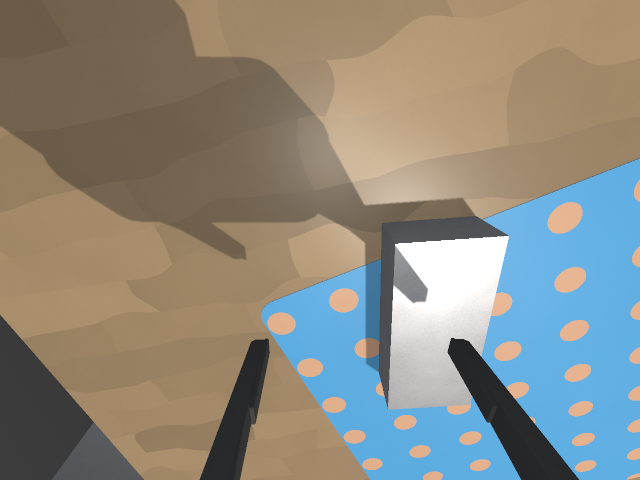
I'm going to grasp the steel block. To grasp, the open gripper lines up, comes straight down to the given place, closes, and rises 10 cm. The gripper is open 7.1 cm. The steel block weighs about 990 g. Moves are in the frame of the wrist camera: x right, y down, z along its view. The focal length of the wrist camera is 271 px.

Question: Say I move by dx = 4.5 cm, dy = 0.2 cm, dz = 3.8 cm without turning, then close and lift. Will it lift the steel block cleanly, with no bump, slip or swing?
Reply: Yes

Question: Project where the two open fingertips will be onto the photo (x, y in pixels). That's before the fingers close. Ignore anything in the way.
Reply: (366, 321) and (498, 321)

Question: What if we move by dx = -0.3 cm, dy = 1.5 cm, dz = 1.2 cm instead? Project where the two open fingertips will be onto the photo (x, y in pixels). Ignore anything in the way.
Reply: (267, 369) and (428, 369)

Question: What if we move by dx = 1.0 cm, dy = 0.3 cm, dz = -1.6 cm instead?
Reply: (290, 373) and (501, 372)

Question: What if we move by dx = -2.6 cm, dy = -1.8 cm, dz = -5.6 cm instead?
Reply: (75, 363) and (454, 362)

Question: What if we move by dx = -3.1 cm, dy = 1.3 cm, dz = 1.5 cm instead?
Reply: (206, 361) and (364, 360)

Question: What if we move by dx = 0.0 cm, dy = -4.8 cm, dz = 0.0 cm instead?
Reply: (269, 222) and (448, 223)

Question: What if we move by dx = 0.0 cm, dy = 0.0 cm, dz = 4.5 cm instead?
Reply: (284, 313) and (410, 313)

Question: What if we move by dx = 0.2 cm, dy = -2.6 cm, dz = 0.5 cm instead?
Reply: (277, 276) and (448, 276)

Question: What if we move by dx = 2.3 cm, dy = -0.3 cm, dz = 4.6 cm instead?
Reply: (325, 307) and (451, 307)
